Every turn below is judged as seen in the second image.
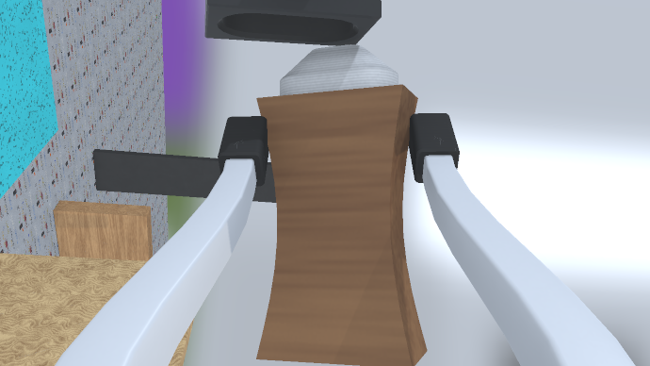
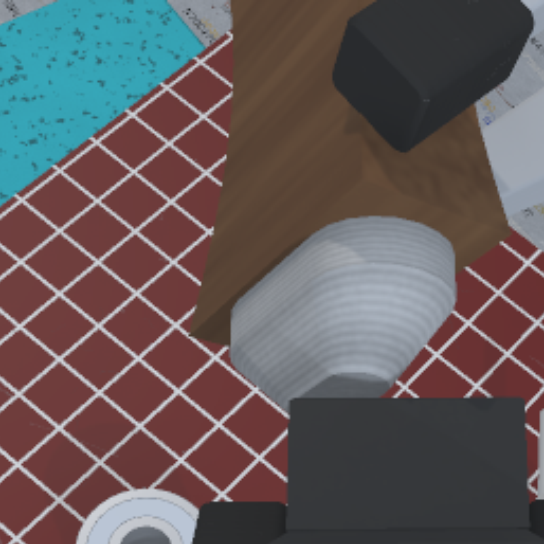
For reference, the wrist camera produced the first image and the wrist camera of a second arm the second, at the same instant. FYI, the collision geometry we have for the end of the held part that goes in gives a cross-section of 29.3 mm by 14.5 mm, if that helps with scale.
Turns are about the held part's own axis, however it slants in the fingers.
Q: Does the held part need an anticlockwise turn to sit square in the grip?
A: Yes
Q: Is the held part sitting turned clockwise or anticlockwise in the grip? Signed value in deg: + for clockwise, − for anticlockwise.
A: 19
